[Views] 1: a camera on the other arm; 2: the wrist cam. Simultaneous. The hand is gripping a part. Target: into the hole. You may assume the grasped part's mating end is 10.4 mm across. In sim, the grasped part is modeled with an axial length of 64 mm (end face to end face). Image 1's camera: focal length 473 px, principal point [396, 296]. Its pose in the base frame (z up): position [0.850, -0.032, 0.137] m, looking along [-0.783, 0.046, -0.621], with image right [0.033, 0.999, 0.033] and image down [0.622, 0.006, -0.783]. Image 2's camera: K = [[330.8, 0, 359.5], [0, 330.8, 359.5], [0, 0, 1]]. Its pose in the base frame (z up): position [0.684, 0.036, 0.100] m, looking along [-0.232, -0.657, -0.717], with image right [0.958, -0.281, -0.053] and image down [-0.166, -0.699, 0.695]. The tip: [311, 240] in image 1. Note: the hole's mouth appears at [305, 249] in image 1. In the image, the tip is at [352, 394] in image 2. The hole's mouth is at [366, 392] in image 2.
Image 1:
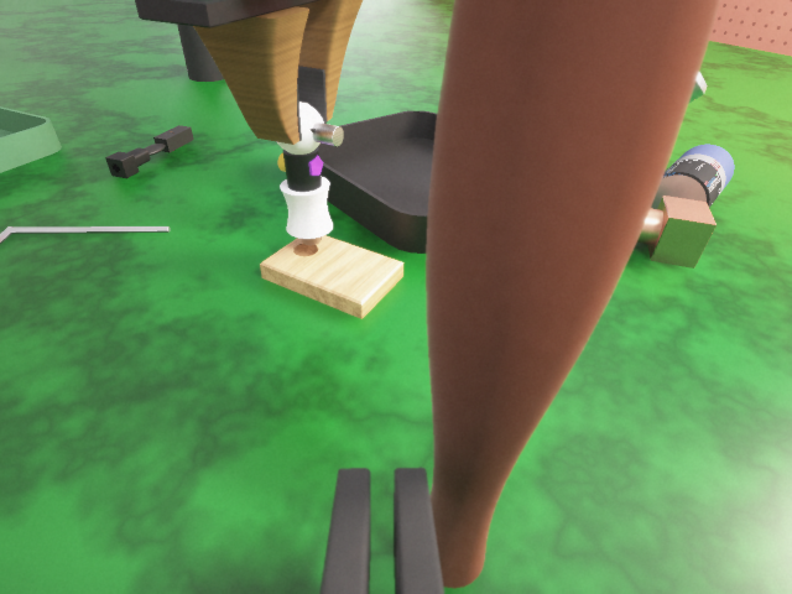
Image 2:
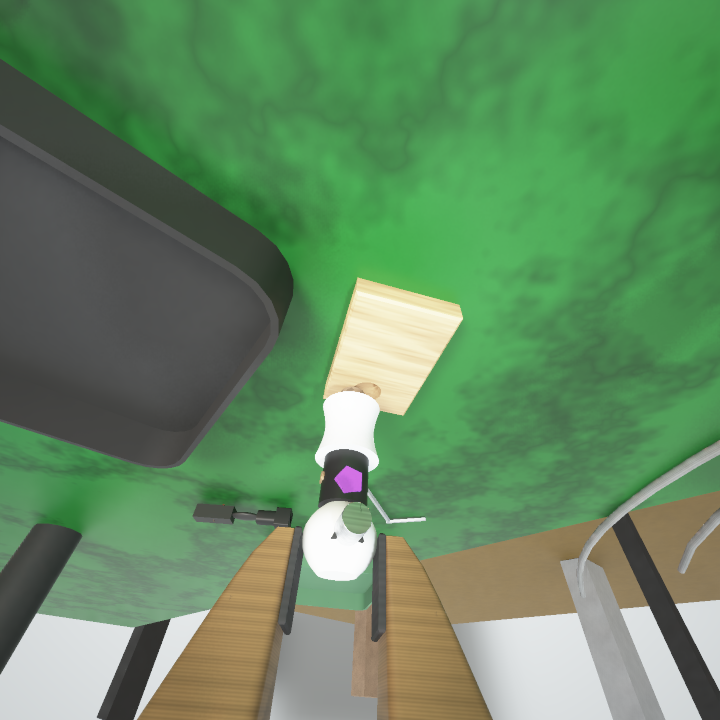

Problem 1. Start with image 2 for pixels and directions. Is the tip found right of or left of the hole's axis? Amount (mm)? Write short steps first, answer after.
Tip at [352, 394], hole at [366, 392]
Gap along the axis ≈ 2.1 mm
Pushed straight in, it lands at [353, 390]
Its miss has a component of 14.0 px left
Scale that way ≈ 2.38 px/mm
Offset = 14.0 / 2.38 = 5.9 mm
Answer: Left, 5.9 mm

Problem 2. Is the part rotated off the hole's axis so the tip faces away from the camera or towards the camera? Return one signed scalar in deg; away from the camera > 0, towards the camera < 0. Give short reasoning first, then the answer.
If it were straight, the part would be seen about 50° from end-on
It's seen about 52° from end-on
Its rear end leans 52 - 50 = 2° away from the camera, so its tip points towards the camera
Answer: -2

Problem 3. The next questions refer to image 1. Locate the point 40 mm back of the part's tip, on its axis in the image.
[302, 162]

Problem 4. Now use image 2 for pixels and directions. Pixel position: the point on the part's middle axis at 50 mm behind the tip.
[341, 521]

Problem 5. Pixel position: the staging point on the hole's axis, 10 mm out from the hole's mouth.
[365, 411]

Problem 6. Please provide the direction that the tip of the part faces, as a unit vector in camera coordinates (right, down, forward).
[0.05, -0.71, 0.70]

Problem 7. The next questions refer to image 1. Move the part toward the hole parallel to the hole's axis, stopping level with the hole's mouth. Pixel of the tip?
[311, 243]

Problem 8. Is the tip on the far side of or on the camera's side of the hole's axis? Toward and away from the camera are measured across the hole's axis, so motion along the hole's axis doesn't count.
Far side

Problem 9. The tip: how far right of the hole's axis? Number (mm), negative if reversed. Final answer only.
3.2

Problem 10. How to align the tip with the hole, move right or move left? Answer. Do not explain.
Left
